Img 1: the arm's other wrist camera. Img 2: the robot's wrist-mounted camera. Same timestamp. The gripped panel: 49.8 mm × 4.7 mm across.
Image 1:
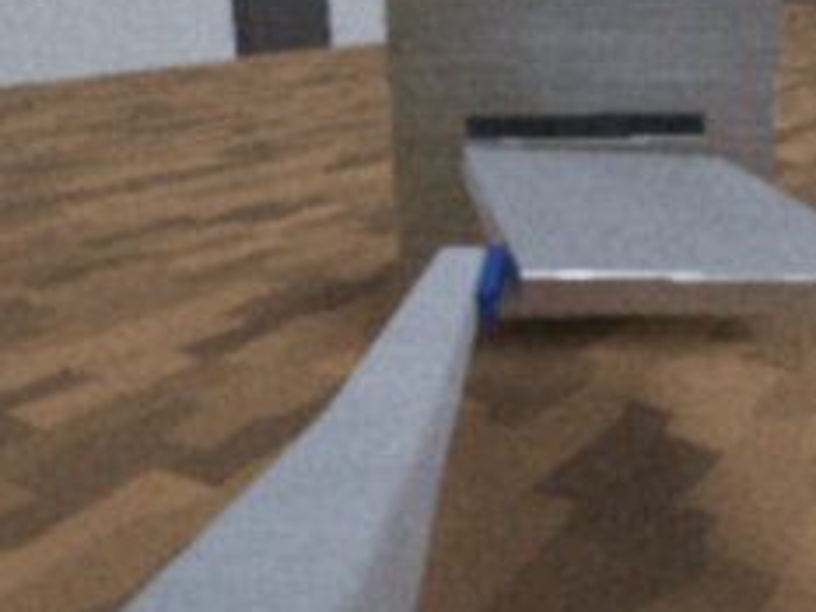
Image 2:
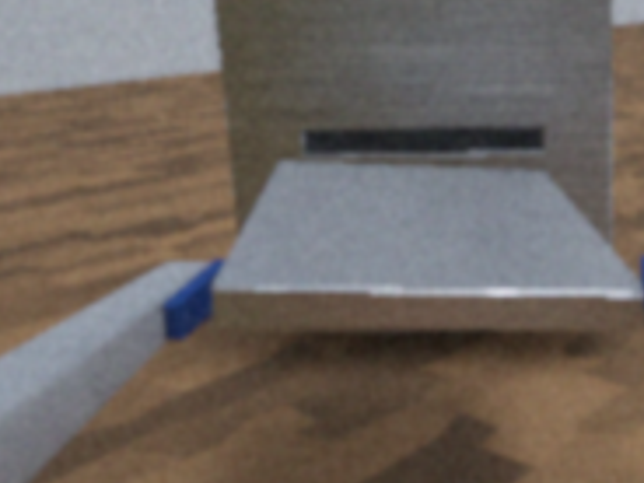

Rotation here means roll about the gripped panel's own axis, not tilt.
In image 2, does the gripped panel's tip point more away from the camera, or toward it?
away
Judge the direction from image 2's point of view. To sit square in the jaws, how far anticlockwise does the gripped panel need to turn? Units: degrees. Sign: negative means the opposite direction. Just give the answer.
+5
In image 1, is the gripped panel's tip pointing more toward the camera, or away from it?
away
